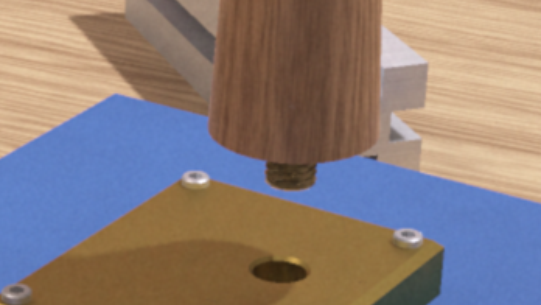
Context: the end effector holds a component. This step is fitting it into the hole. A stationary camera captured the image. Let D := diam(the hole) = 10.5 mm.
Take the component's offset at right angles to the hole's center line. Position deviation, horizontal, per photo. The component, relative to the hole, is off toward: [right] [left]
Right

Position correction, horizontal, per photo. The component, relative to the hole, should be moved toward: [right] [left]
Left

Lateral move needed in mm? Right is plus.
-1.0 mm

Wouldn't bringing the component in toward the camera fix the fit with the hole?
Yes

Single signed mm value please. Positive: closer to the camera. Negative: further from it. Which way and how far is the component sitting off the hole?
-1.2

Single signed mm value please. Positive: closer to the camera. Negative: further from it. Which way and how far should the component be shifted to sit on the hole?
1.2
